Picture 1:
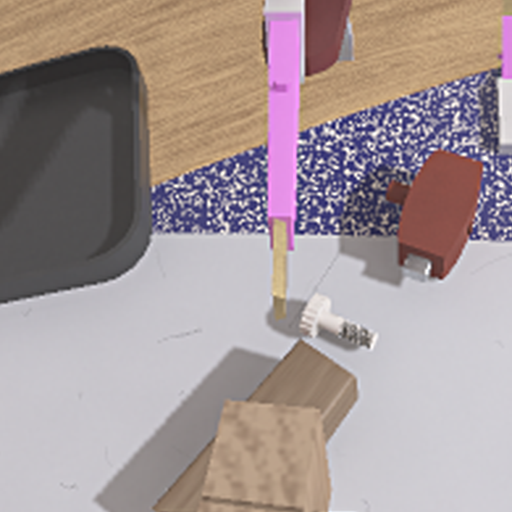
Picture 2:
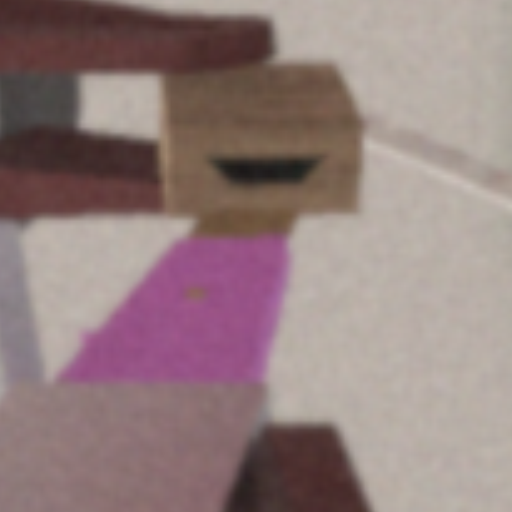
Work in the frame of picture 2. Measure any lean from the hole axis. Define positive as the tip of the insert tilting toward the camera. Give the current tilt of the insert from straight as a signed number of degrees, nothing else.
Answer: -11

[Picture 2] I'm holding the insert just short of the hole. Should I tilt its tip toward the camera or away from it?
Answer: Toward the camera.

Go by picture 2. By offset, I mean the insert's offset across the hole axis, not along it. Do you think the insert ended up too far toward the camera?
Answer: Yes

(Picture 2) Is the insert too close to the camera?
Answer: Yes.

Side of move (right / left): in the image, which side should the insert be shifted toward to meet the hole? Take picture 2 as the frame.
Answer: Right

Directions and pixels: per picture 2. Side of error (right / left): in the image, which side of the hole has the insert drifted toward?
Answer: Left

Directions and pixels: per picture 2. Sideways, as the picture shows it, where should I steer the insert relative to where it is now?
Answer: Further right

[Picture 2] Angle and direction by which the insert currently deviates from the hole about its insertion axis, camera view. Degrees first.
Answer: 6° counterclockwise

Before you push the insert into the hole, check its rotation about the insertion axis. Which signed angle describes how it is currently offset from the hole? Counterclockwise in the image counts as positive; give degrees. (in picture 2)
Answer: +6°

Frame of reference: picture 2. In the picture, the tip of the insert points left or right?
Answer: right

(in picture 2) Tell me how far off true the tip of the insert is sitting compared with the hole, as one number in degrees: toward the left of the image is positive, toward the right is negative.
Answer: -13°
